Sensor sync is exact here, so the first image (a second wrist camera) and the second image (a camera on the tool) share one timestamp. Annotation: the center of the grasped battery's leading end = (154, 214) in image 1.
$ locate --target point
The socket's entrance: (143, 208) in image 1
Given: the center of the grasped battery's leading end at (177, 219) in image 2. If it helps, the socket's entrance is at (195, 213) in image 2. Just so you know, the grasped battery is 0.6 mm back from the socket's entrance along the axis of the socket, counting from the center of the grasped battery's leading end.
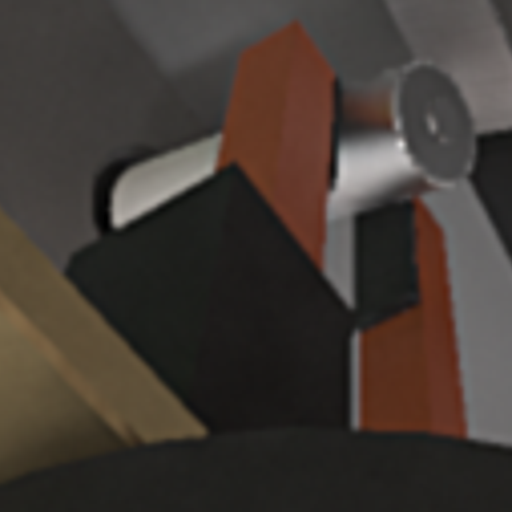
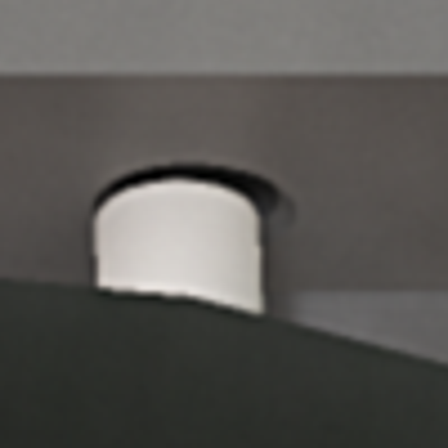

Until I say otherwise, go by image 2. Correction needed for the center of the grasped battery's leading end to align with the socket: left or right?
right
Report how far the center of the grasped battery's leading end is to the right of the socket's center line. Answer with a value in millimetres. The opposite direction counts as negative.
-2.0
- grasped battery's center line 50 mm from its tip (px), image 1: (359, 147)
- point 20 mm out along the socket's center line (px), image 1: (222, 185)
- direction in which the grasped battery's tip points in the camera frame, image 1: [-0.74, 0.22, 0.63]
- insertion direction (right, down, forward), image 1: [-0.78, 0.20, 0.60]
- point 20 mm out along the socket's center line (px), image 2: (192, 379)
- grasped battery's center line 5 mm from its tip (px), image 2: (178, 259)
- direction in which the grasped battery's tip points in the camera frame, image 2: [-0.05, -0.96, 0.26]
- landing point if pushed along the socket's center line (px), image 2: (177, 214)
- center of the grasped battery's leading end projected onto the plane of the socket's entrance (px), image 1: (151, 215)
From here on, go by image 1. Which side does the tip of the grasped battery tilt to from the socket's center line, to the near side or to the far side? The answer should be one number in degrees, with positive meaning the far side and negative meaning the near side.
3
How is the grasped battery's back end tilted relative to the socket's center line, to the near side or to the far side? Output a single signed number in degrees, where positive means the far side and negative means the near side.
-3
